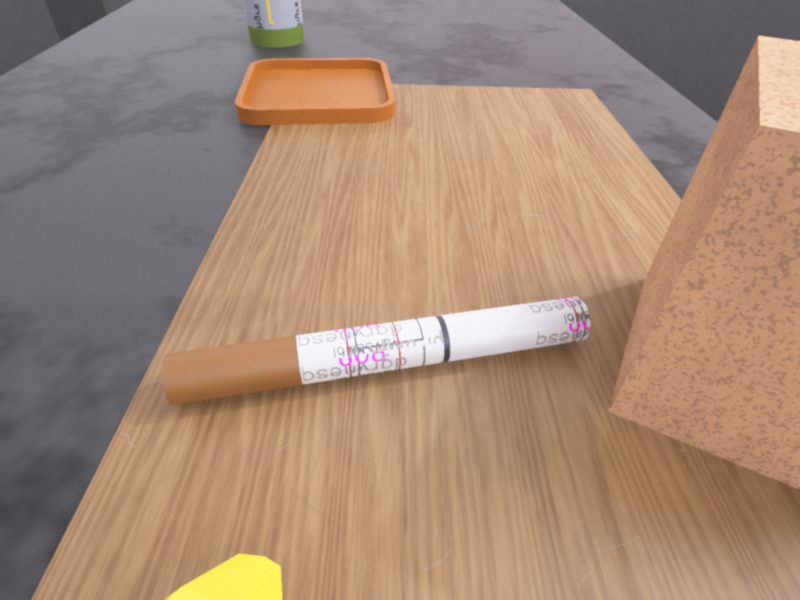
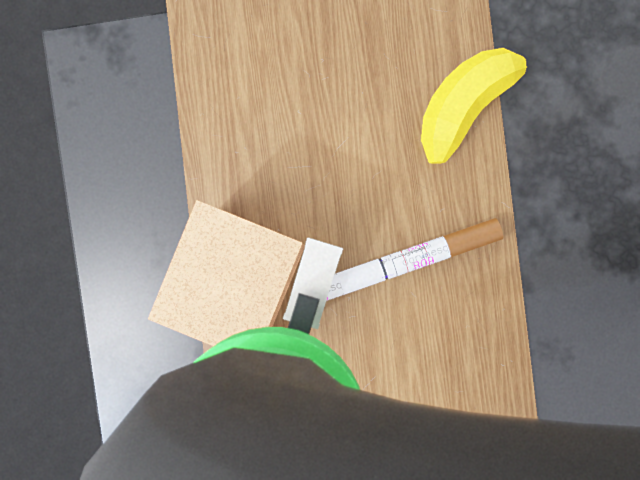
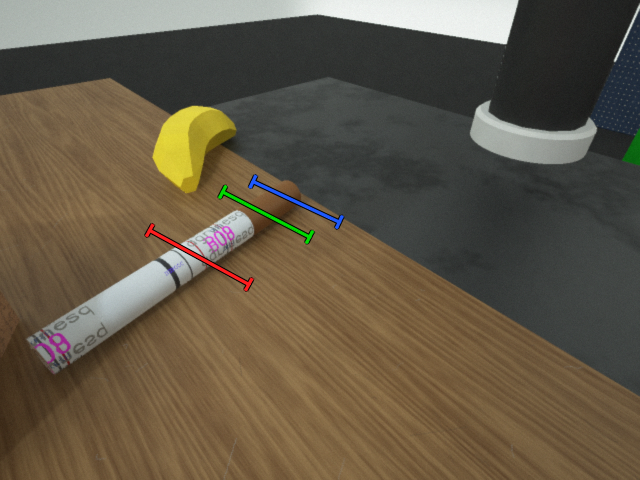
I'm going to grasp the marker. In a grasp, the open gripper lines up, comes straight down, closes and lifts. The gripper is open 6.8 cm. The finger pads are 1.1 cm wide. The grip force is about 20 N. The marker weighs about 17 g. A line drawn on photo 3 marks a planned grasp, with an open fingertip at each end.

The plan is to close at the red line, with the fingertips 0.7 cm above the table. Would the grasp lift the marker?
Yes

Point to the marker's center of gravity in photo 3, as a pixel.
(198, 253)
